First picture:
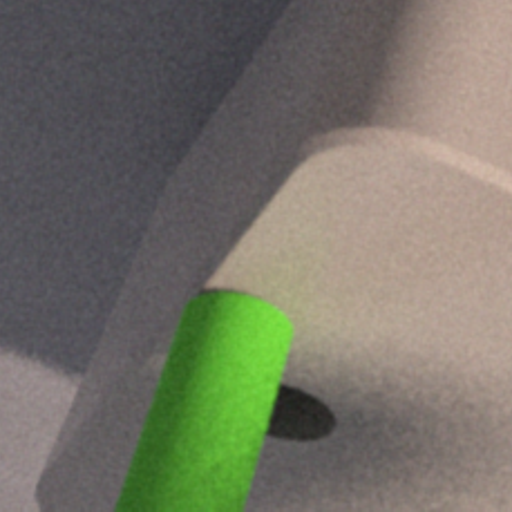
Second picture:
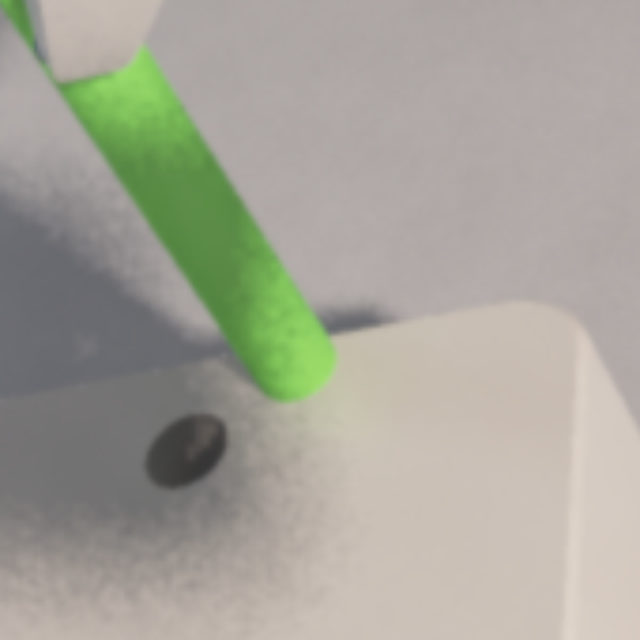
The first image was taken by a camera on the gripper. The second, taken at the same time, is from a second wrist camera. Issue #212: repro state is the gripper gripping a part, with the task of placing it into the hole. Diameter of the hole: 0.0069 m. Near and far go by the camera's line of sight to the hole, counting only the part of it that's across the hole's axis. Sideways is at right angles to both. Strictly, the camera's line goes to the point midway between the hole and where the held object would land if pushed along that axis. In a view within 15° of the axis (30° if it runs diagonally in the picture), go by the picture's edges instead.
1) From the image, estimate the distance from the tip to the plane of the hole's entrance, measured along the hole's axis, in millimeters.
0 mm
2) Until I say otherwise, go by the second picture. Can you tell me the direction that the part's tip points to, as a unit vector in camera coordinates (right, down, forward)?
[0.44, 0.66, 0.60]
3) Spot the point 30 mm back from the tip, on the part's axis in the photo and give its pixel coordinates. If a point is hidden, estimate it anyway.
(115, 89)
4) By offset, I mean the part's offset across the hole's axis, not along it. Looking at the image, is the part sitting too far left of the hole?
No
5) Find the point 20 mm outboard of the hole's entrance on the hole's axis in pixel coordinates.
(53, 273)
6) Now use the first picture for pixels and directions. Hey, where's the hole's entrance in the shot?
(280, 411)
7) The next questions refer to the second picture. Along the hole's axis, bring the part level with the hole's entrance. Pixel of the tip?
(298, 370)
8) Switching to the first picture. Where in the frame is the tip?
(237, 324)
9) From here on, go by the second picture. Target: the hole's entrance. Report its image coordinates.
(186, 450)
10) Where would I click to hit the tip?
(297, 367)
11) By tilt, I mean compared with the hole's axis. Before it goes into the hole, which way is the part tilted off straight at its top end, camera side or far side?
Camera side
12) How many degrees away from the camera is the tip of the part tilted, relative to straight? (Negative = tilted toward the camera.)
3°
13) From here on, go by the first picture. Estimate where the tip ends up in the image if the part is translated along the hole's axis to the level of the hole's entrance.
(239, 319)
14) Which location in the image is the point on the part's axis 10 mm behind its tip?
(185, 490)
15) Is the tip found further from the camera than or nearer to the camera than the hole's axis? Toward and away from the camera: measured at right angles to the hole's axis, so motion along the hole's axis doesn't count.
Nearer
